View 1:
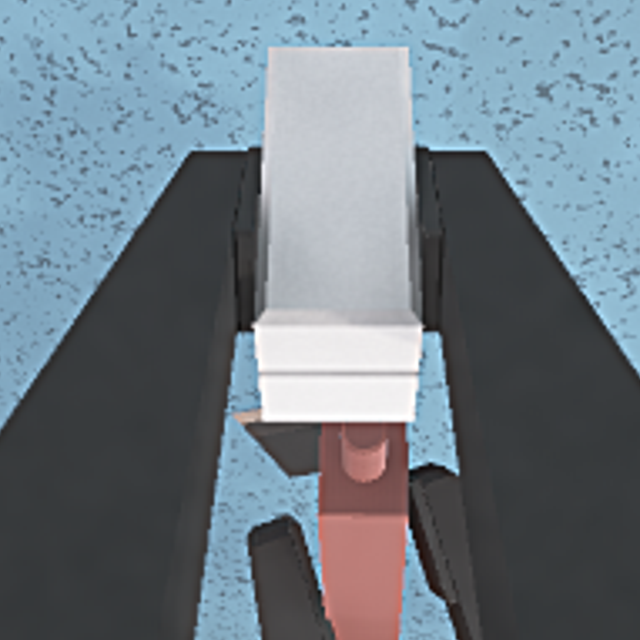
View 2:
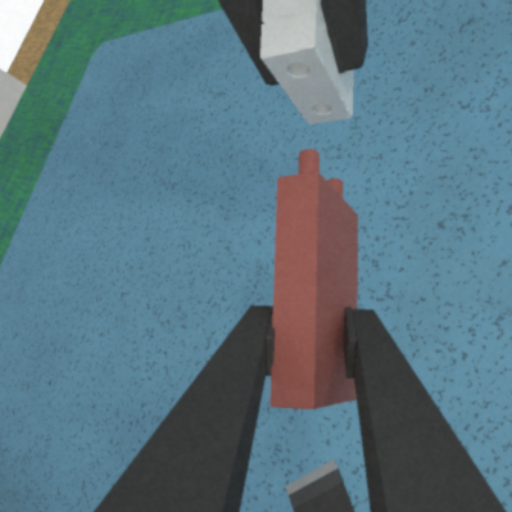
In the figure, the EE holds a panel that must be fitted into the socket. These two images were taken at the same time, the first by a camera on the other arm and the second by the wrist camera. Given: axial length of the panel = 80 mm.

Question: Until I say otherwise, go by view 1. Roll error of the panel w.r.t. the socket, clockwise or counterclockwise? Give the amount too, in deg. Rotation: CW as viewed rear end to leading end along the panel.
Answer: Counterclockwise, 2 degrees
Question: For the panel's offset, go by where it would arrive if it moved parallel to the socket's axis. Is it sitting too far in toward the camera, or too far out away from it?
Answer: Too far out away from it
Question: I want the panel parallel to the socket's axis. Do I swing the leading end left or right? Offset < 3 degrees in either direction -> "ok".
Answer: ok
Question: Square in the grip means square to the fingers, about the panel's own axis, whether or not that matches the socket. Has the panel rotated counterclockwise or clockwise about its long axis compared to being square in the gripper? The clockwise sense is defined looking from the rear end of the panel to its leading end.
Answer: Counterclockwise
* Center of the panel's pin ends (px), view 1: [365, 360]
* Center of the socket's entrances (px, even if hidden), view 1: [338, 277]
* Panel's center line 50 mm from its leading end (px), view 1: [364, 493]
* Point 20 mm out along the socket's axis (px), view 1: [338, 352]
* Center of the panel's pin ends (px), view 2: [322, 168]
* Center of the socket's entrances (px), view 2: [311, 91]
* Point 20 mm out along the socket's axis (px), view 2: [309, 145]
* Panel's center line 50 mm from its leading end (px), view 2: [320, 310]
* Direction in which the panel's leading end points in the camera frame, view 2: [0.02, -0.99, 0.13]
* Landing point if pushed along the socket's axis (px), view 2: [324, 94]
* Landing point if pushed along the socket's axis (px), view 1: [368, 259]
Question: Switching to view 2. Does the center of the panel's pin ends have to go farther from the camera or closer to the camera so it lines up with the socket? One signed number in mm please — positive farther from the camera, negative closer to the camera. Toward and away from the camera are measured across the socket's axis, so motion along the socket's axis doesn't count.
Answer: -1
